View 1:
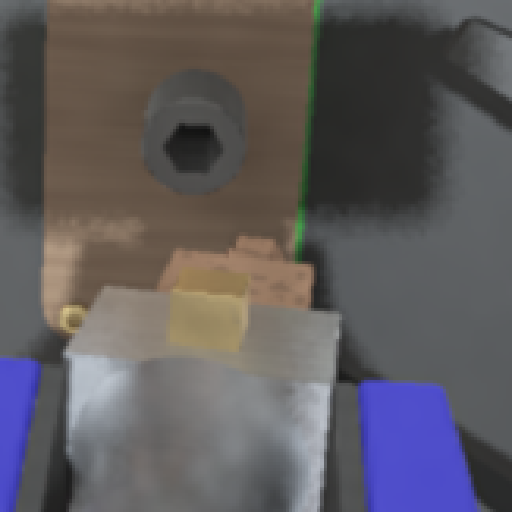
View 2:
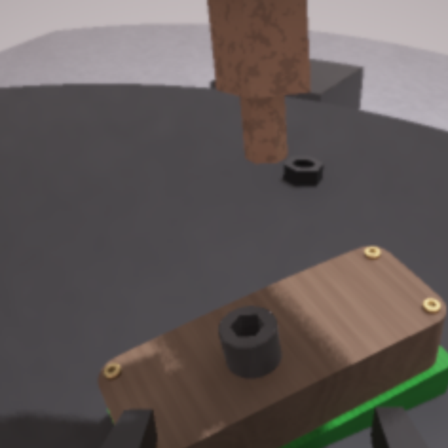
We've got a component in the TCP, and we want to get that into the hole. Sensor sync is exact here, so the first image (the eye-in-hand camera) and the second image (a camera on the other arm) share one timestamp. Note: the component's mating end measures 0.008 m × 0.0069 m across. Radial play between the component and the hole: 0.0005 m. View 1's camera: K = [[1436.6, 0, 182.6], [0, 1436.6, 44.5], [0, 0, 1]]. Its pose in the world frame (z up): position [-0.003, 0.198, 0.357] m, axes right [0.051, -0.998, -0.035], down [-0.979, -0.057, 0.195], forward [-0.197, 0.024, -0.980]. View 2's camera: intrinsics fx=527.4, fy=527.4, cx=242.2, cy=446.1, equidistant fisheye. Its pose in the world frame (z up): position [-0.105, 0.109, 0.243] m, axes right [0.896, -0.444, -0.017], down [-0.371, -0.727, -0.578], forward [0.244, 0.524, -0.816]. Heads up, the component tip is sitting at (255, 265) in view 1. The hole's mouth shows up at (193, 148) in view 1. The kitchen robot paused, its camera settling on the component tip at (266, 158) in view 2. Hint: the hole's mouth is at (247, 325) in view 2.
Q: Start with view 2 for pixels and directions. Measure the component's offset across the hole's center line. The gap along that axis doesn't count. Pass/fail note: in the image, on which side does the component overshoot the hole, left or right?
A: Right
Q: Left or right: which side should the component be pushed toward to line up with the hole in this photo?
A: left
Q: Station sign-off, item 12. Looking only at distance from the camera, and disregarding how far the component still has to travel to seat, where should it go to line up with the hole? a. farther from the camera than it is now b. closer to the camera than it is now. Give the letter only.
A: a
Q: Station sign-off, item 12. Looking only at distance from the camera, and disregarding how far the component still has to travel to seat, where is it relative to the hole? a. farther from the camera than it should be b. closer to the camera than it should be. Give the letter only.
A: b
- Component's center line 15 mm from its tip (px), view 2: (261, 83)
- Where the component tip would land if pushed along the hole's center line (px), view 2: (289, 332)
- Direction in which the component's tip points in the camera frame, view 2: [0.08, 0.66, 0.74]
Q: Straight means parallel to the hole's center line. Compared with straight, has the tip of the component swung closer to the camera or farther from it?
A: closer
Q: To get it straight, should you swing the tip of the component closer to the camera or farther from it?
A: farther
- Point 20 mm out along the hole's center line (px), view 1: (188, 208)
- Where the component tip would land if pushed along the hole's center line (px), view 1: (253, 103)
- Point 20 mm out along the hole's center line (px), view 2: (234, 266)
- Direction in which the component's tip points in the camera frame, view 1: [0.16, -0.19, 0.97]
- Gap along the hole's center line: 49.1 mm
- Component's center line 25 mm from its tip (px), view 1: (225, 352)
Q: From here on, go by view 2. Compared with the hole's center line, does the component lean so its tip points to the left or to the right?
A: Left
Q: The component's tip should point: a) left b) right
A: b
